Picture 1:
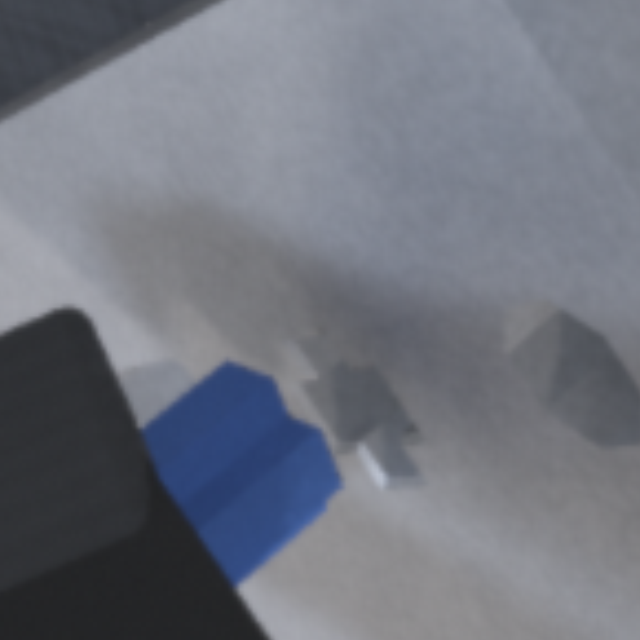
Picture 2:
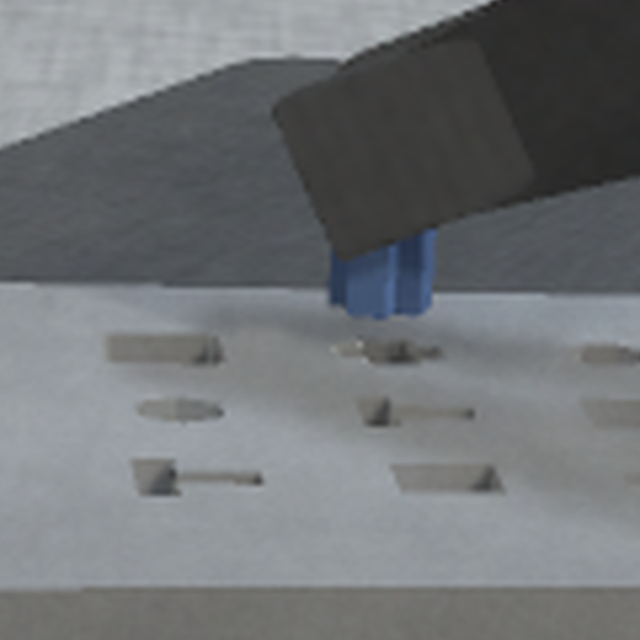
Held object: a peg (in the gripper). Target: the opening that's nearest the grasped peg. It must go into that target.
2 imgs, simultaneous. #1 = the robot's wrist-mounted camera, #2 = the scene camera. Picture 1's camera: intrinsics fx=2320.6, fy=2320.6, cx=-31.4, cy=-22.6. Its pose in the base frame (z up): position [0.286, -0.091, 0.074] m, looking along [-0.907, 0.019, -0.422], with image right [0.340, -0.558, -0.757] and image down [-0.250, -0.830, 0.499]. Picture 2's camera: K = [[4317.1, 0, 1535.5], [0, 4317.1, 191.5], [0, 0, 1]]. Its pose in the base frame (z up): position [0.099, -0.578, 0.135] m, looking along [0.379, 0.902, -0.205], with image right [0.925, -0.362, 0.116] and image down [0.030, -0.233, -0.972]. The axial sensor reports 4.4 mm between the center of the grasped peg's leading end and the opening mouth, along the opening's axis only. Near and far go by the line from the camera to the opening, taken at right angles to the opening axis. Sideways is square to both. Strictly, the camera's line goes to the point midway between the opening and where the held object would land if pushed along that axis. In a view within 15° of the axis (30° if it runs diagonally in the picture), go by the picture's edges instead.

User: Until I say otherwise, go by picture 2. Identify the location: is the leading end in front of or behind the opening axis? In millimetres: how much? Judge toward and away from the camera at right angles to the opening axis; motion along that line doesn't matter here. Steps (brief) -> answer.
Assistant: Picture 2: leading end at (379,307), opening at (388,351)
Picture 1: leading end at (279,432), opening at (353,411)
Let g be the gap along the axis, d the offset away from picture 2's camera, and s the offset to the right in picture 2
s ≈ -1.2 mm
In picture 2 it looks 4.6 mm out along the axis: 0.96 g + 0.26 d = 4.6
In picture 1 it looks -1.8 mm across the axis (down is positive): -0.93 d + 0.37 s = -1.8
Solving: g = 4.4 mm, d = 1.5 mm
Answer: 1.5 mm behind
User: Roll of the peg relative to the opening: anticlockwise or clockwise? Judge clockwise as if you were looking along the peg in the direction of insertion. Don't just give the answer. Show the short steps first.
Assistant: Across its leading end, its midline runs from (333,302) to (425,313)
Matched to the opening, that would run from (331,306) to (427,308)
So it's rolled about 24° clockwise
Answer: Clockwise
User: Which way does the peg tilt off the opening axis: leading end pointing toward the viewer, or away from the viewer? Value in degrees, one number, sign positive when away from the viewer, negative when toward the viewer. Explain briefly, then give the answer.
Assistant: If it were straight, the peg would be seen about 75° from end-on
It's seen about 75° from end-on
Its back end leans 75 - 75 = 0°
Answer: 0
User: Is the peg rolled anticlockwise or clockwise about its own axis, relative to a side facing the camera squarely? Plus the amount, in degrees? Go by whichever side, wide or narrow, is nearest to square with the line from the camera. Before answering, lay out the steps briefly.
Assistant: Across its leading end, its midline runs from (333,302) to (425,313)
Square to the camera, that would run from (331,305) to (427,310)
So it's rolled about 16° clockwise
Answer: 16° clockwise
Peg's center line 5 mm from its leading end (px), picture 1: (220,481)
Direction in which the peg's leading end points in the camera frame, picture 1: [0.76, -0.50, 0.42]
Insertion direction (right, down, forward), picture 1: [0.76, -0.50, 0.42]
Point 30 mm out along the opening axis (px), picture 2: (406,76)
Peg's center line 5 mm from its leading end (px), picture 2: (382,262)
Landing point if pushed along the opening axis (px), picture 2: (377,347)
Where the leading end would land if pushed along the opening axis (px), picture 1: (330,390)
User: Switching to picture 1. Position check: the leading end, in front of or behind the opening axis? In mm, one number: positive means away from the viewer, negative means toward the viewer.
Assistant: 0.6
